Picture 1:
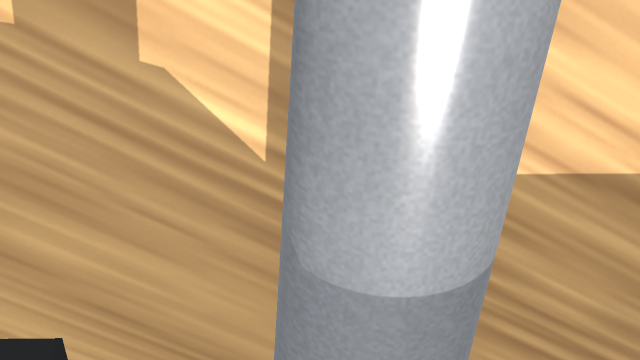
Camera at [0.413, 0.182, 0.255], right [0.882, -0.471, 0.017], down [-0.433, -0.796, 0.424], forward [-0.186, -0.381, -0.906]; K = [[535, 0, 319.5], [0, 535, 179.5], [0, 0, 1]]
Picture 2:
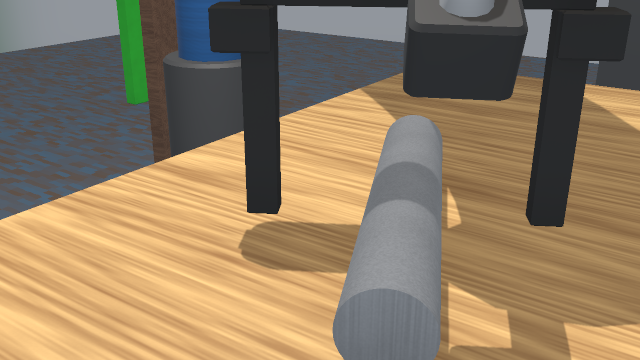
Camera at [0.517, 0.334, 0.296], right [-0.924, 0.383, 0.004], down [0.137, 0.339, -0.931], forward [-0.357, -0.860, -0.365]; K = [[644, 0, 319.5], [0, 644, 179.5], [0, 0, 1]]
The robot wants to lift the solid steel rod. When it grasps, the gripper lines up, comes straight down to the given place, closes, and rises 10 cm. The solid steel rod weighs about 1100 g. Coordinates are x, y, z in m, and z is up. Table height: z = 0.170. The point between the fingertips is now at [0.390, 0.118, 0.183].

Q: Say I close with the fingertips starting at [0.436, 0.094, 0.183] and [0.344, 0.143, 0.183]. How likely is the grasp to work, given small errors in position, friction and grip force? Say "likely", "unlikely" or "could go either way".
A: likely
